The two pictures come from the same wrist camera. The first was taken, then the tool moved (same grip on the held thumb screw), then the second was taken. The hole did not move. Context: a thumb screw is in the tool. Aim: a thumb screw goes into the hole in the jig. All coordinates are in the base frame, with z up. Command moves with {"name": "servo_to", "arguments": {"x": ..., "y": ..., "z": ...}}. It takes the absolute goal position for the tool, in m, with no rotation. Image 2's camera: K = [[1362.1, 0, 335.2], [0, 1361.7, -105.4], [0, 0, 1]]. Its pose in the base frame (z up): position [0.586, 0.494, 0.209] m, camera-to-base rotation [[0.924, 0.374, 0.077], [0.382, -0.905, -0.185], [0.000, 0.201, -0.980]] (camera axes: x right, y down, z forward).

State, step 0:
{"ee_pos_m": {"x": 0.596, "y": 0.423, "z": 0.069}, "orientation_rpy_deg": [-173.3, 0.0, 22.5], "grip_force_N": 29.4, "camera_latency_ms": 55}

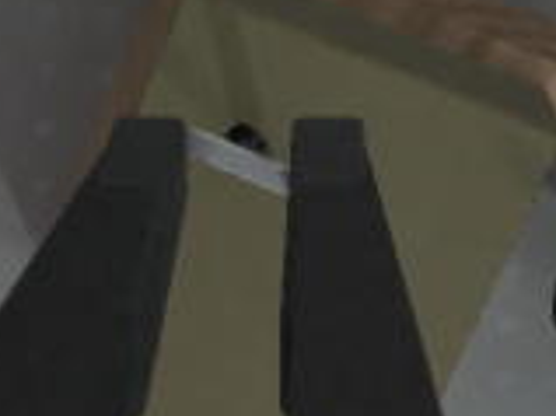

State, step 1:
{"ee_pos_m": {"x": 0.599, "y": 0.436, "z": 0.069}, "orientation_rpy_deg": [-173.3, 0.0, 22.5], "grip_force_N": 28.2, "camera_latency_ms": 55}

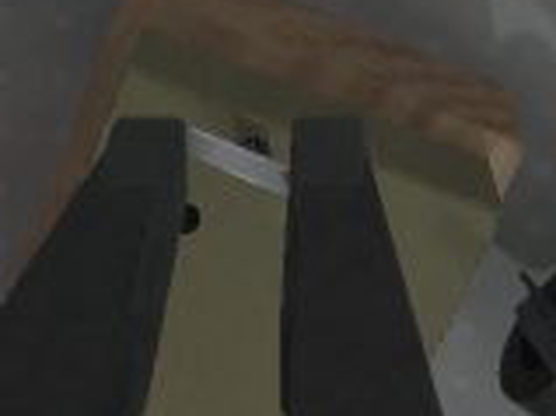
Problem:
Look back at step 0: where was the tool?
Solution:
{"x": 0.596, "y": 0.423, "z": 0.069}
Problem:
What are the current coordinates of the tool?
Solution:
{"x": 0.599, "y": 0.436, "z": 0.069}
